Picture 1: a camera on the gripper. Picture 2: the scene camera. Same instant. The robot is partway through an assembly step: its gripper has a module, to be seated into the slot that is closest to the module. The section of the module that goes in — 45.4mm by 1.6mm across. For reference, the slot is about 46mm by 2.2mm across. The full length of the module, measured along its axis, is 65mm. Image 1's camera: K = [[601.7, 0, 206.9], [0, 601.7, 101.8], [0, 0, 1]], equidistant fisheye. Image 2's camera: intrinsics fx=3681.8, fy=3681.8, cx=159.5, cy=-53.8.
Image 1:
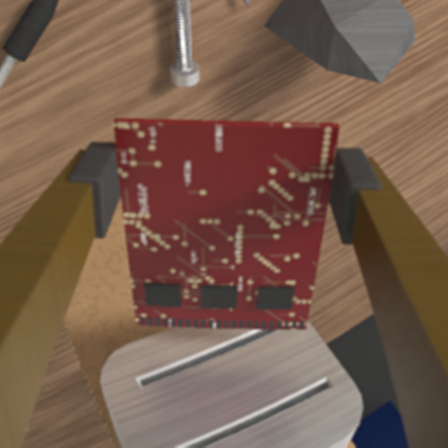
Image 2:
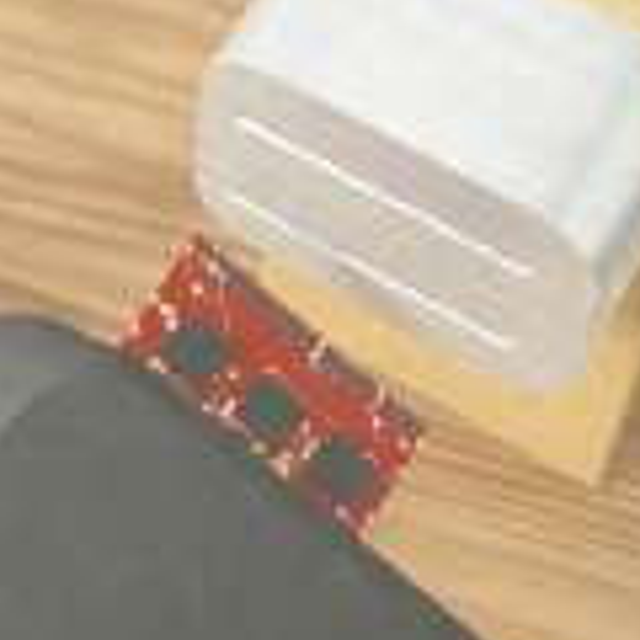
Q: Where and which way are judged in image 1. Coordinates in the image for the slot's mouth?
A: [215, 352]

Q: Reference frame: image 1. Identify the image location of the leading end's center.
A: [221, 327]

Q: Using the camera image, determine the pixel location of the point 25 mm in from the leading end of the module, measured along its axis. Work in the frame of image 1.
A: [223, 263]

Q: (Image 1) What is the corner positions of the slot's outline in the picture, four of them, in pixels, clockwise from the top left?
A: [139, 379], [283, 319], [287, 324], [142, 385]

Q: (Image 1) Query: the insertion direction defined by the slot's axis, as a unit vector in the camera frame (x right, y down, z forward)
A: [0.00, 0.81, 0.59]

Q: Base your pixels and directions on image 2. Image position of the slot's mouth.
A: [367, 267]

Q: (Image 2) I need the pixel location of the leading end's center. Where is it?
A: [314, 332]

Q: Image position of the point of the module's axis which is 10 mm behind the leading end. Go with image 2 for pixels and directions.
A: [277, 387]

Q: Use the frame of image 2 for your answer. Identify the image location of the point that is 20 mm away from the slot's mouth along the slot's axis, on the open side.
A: [299, 374]

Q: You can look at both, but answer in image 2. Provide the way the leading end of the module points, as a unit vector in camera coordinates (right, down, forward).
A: [0.55, -0.75, 0.37]

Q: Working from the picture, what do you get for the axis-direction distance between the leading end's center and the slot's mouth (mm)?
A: 13.2

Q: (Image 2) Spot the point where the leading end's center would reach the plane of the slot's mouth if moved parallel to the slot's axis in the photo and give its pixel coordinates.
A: [359, 261]

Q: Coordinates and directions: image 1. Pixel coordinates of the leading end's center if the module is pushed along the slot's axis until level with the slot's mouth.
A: [220, 351]

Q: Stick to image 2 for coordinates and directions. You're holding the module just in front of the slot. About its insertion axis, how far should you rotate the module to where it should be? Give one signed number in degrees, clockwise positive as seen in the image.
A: -28°

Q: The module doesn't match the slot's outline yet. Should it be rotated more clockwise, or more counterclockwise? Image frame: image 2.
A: It should be rotated more counterclockwise.

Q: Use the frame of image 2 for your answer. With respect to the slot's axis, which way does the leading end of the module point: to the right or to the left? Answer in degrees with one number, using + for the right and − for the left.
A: 2

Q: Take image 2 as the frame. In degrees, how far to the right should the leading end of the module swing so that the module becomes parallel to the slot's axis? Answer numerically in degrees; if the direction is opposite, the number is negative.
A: -2

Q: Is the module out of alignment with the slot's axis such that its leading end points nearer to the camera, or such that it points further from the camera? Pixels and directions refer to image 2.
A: nearer

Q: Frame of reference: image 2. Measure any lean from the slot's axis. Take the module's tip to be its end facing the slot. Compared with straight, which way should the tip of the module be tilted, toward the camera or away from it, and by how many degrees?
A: Away from the camera, 5°
